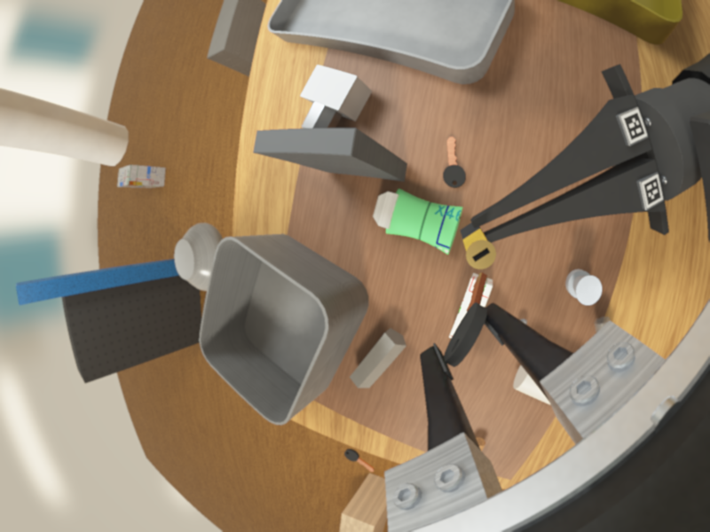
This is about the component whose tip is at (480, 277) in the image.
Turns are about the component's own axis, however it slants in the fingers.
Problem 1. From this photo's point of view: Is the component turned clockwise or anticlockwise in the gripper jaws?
anticlockwise
